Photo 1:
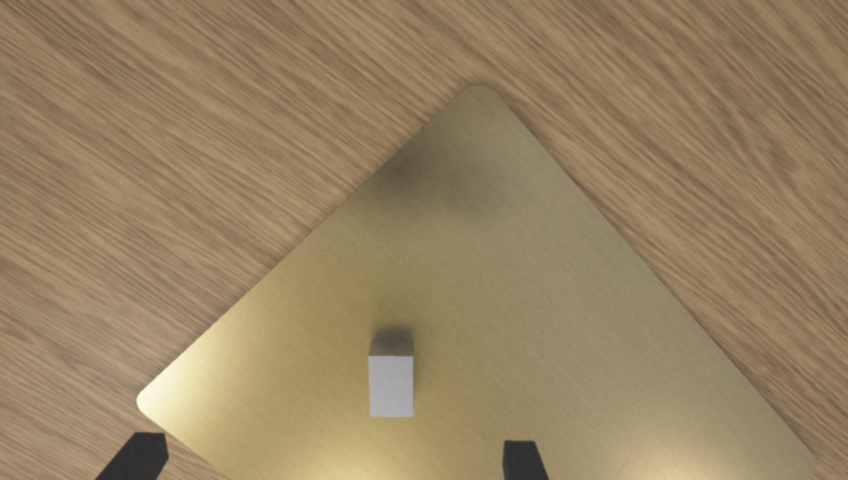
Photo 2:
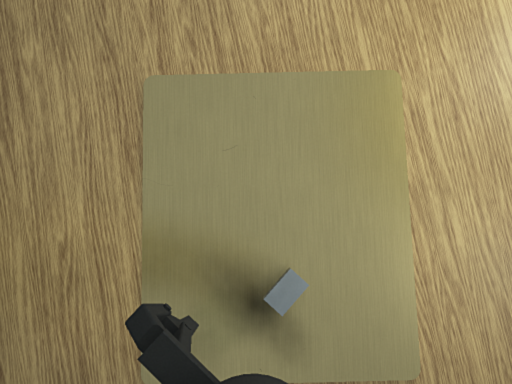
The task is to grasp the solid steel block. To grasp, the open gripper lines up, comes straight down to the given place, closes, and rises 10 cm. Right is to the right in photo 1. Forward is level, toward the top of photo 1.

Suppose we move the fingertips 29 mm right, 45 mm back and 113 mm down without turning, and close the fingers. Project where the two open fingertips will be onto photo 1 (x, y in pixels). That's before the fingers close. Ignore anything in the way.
[334, 363] and [532, 367]

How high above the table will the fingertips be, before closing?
3 mm

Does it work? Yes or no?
Yes

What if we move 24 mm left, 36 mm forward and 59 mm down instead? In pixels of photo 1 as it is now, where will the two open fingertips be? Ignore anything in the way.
[152, 253] and [422, 258]

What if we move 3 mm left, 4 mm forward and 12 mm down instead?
[170, 407] and [488, 414]

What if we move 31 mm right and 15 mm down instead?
[284, 413] and [595, 420]

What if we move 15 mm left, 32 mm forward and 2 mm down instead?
[98, 347] and [453, 354]

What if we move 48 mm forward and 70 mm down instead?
[224, 213] and [488, 219]
